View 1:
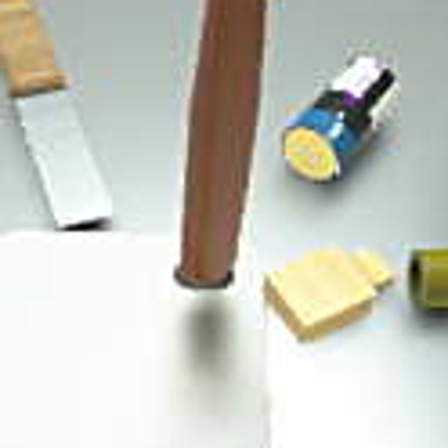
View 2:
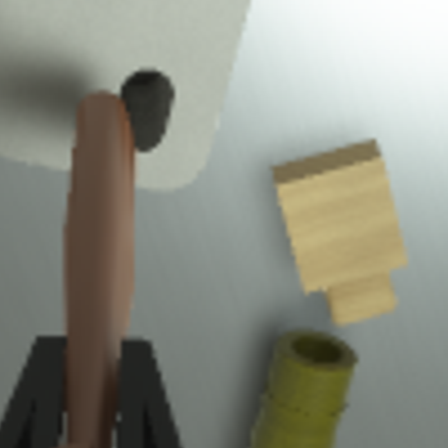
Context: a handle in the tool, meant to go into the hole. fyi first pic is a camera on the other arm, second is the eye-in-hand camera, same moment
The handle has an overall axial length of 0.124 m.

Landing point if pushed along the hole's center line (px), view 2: x=107, y=105
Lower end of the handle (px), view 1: x=206, y=273
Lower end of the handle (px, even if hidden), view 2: x=107, y=121
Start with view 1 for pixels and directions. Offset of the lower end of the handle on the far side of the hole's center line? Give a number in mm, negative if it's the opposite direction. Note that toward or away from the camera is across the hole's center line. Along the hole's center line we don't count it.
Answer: -6.0
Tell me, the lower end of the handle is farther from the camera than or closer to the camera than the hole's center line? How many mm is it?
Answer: Closer, 6.0 mm
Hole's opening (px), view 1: x=203, y=275
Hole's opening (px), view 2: x=143, y=111
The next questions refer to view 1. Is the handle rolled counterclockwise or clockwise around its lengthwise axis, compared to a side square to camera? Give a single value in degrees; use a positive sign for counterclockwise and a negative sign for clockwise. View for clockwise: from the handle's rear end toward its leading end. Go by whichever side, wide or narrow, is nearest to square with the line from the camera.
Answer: 33.2
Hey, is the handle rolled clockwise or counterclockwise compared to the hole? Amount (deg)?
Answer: Counterclockwise, 27.8 deg
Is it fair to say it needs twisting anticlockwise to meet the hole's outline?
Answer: No
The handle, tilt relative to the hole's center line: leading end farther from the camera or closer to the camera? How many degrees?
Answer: Farther, 0.2 deg
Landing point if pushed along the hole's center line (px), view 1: x=205, y=295
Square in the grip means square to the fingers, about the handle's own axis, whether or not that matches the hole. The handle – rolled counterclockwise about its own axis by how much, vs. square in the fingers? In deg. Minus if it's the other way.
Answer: 16.8
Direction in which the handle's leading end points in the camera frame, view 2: [0.00, -0.35, 0.94]
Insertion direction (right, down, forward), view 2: [-0.01, -0.34, 0.94]
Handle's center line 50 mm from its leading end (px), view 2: x=98, y=262
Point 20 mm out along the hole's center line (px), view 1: x=207, y=217
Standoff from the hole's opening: 7.8 mm
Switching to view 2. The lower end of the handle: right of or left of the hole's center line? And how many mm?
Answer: Left, 5.9 mm
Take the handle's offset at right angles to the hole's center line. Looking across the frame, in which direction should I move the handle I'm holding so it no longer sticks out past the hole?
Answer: To the right.
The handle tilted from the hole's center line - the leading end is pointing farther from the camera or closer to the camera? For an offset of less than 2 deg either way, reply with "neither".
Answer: neither
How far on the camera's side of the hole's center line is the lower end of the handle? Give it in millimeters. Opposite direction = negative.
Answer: 1.1
